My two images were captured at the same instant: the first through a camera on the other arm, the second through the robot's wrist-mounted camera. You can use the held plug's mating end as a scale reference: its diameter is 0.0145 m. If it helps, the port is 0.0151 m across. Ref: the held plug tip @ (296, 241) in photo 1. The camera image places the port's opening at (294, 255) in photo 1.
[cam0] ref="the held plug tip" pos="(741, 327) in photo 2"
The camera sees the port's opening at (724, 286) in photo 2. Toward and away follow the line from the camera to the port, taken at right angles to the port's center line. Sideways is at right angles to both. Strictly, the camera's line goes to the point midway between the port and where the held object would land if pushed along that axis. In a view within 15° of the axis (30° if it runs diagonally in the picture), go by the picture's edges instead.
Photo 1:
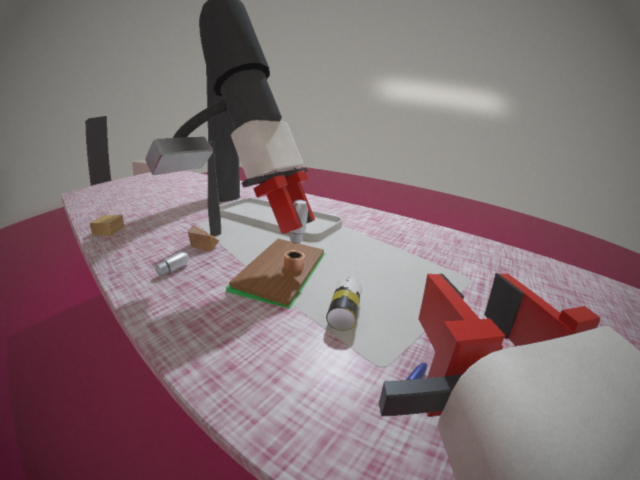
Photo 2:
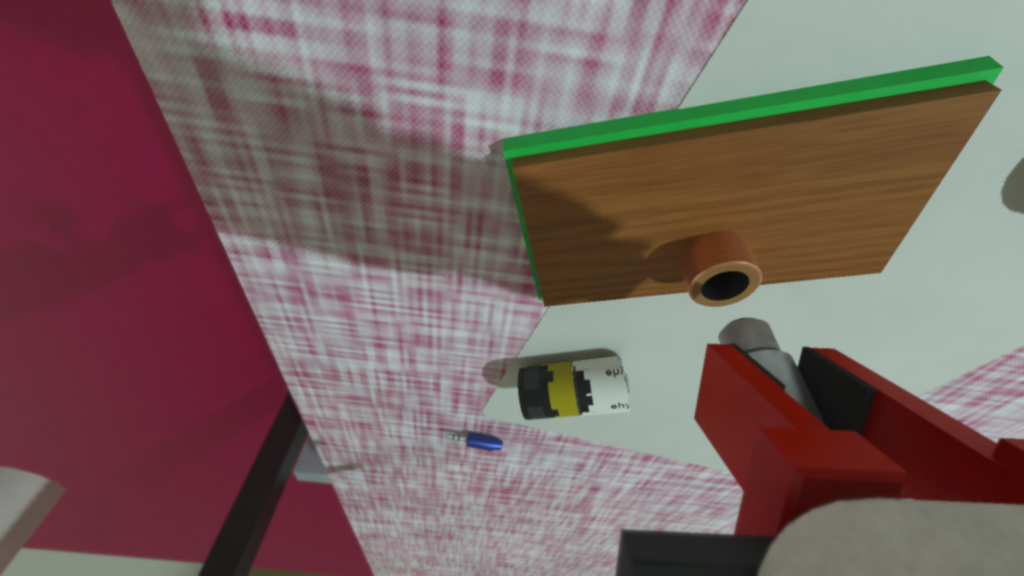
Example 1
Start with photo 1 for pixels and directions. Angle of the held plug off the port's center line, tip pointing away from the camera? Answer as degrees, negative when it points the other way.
0
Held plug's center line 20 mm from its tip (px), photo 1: (297, 224)
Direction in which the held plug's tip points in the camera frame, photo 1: [-0.13, 0.91, 0.40]
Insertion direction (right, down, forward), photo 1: [-0.12, 0.90, 0.41]
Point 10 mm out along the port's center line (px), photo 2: (734, 309)
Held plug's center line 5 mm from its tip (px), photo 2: (746, 340)
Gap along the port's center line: 16.8 mm
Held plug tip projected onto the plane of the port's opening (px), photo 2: (724, 286)
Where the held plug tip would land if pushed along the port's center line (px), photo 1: (294, 255)
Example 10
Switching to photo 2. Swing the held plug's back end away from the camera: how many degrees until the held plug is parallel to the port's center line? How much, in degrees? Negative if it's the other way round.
0
